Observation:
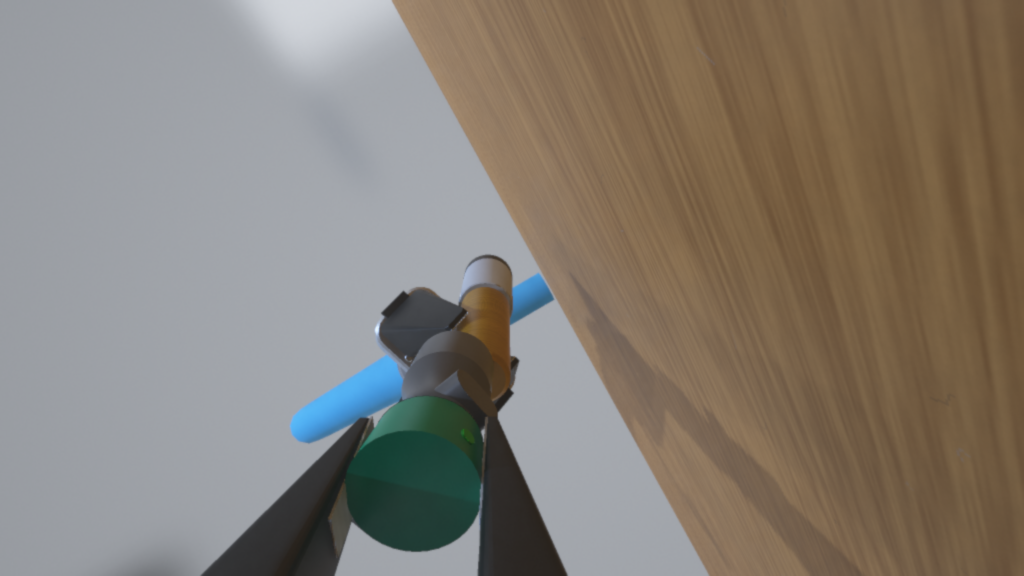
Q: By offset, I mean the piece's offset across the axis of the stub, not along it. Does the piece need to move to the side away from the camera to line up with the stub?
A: Yes
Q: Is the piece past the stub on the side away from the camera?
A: No
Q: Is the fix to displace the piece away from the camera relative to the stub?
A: Yes
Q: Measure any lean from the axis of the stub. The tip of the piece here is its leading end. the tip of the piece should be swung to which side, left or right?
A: left
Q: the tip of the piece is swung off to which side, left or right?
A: right
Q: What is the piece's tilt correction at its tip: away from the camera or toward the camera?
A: The tip needs 9.4° toward the camera.
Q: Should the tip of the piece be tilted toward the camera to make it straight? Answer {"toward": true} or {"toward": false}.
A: {"toward": true}
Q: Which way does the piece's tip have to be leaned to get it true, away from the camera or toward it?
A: Toward
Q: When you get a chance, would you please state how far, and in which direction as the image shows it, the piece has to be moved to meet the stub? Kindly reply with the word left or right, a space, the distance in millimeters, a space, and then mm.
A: right 10.1 mm
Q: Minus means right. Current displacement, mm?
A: 10.1 mm
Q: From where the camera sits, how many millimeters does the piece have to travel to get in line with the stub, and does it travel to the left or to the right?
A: 10.1 mm, to the right
